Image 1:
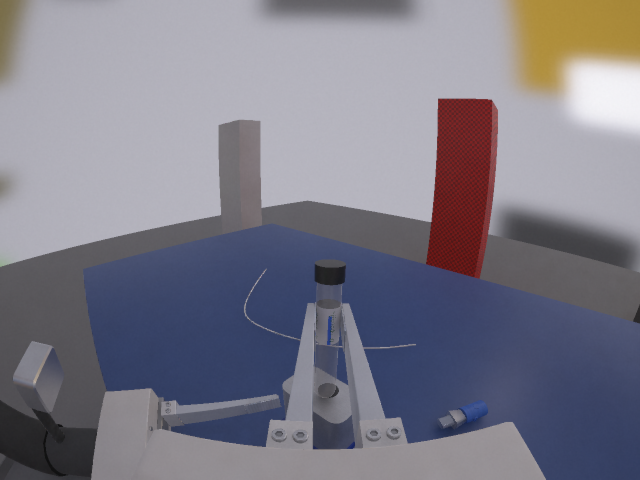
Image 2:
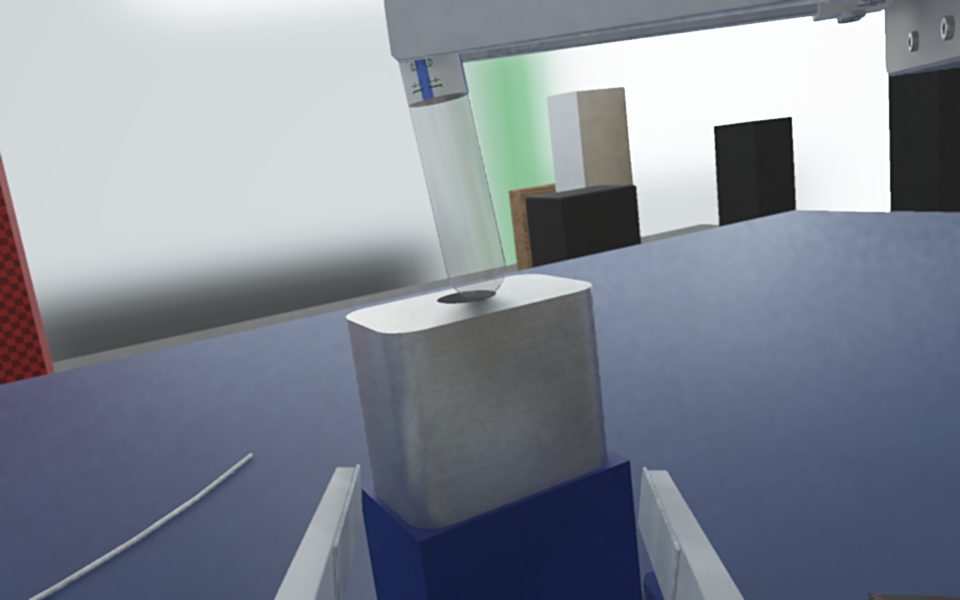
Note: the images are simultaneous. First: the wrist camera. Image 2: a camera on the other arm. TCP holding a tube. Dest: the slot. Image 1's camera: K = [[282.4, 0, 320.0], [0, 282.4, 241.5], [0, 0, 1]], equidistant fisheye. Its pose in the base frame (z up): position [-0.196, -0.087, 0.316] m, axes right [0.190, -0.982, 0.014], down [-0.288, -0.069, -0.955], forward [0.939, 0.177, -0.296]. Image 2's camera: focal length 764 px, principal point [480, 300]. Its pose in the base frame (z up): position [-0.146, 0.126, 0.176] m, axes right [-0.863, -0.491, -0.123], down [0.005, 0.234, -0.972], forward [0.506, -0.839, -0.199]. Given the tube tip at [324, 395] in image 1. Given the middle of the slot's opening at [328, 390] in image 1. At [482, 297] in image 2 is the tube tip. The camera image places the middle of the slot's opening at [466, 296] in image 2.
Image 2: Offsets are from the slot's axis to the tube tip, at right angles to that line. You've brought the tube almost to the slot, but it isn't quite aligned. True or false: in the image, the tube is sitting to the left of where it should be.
False
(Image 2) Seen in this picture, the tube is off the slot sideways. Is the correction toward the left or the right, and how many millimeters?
Toward the left, 4.7 mm
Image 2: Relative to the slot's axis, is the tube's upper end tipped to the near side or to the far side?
Far side
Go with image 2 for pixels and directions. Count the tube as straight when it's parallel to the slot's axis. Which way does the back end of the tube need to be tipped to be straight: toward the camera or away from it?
The back end needs to be tipped toward the camera.
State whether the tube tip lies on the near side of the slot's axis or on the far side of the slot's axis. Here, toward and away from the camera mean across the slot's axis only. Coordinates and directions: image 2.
Near side
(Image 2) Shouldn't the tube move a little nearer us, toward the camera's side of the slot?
No
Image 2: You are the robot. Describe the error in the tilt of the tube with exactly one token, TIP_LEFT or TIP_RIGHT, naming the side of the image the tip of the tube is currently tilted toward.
TIP_RIGHT
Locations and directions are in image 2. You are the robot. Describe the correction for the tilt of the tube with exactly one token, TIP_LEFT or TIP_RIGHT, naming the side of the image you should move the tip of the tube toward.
TIP_LEFT
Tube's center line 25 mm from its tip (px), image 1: [325, 372]
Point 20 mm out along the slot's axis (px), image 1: [329, 374]
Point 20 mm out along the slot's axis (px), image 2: [457, 230]
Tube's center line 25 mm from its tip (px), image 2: [463, 212]
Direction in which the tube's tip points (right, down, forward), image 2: [0.22, 0.97, 0.15]
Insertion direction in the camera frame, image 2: [0.12, 0.97, 0.20]
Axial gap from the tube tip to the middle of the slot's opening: 0.3 mm
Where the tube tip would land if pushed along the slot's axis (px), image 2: [482, 298]
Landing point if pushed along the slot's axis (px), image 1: [324, 395]
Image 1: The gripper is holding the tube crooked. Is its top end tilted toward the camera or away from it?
away
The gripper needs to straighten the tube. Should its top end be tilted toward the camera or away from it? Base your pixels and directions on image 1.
toward
